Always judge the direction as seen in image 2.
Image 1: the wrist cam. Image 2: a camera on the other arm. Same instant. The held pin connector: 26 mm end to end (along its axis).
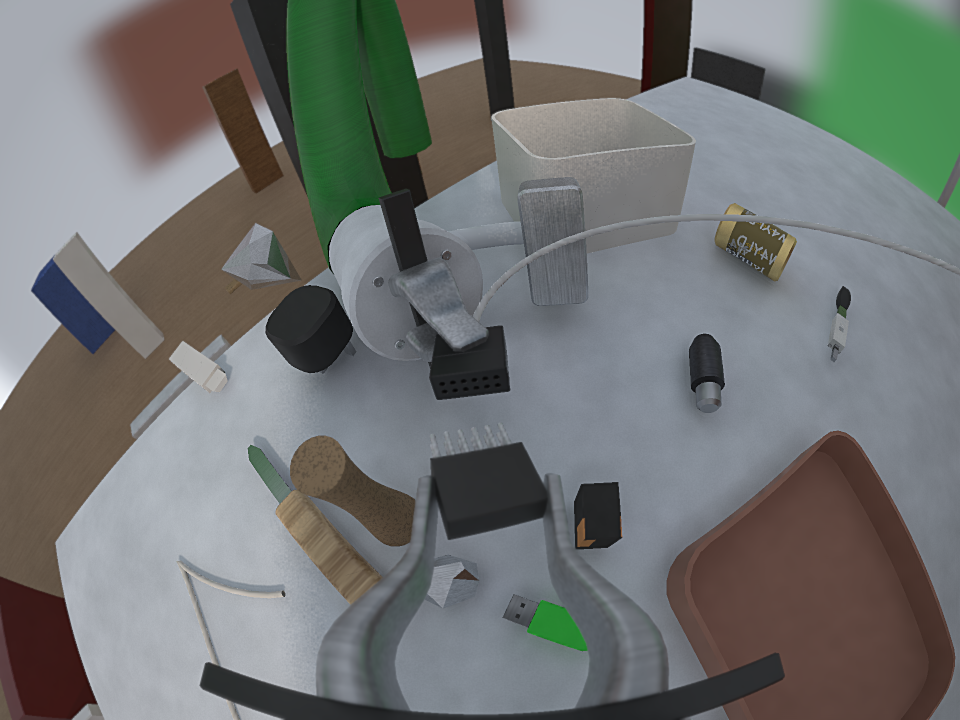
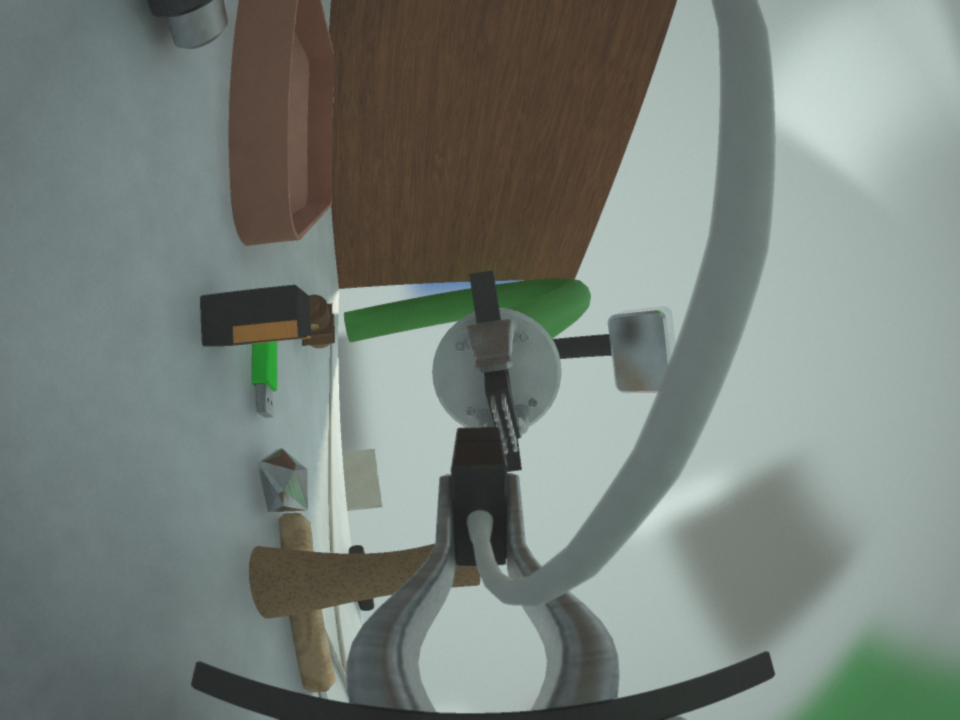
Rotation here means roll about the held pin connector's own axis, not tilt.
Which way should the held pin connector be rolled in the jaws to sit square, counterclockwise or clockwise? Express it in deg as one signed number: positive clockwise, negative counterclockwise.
5.1

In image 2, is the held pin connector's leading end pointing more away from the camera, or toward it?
Toward
